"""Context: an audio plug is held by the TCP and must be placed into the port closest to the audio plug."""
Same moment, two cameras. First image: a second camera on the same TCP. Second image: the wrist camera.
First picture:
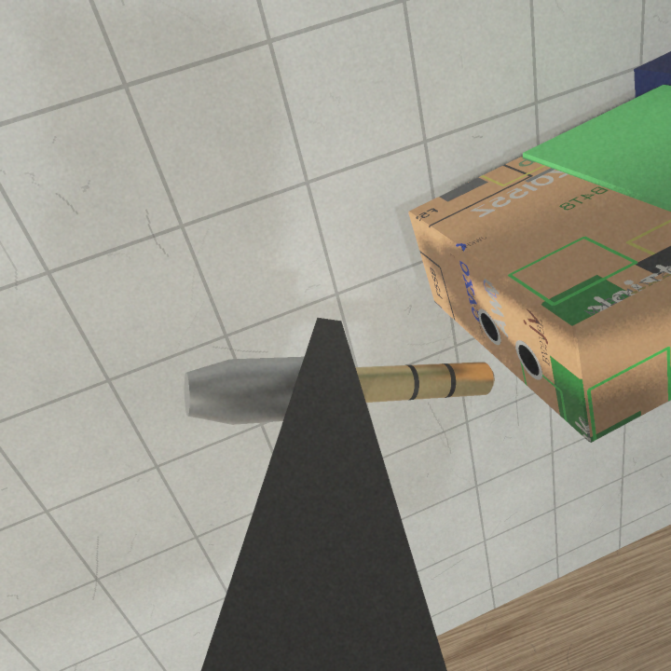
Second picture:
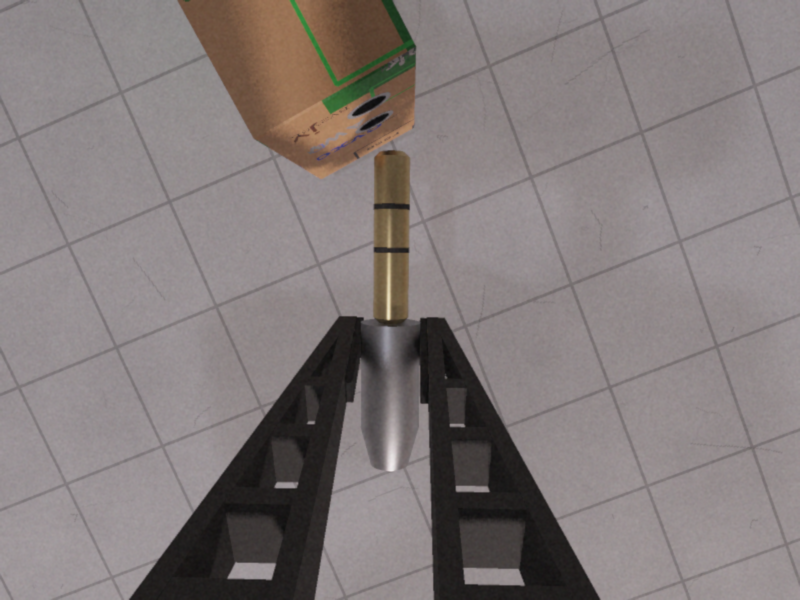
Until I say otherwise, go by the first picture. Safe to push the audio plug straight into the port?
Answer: Not yet. Tilt the audio plug's back end 20° toward the bottom of the picture and 21° away from the viewer, pivoting on its leading end. Shift the audio plug 0.001 m toward the bottom of the picture. Then slide it straight in.
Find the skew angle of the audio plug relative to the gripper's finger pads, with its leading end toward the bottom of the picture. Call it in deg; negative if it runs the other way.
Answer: 0
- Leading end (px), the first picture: (487, 378)
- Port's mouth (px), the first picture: (528, 360)
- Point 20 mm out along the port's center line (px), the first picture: (437, 407)
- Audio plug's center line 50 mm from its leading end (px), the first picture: (227, 392)
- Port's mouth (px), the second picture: (368, 105)
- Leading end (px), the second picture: (392, 152)
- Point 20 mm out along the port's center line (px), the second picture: (423, 209)
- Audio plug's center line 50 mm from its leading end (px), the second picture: (389, 429)
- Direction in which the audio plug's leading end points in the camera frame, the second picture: [0.01, -0.99, -0.11]
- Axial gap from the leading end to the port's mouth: 0.009 m
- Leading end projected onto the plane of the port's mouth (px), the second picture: (368, 107)
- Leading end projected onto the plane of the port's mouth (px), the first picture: (526, 357)
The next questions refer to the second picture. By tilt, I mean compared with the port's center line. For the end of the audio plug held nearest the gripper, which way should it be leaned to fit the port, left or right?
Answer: right
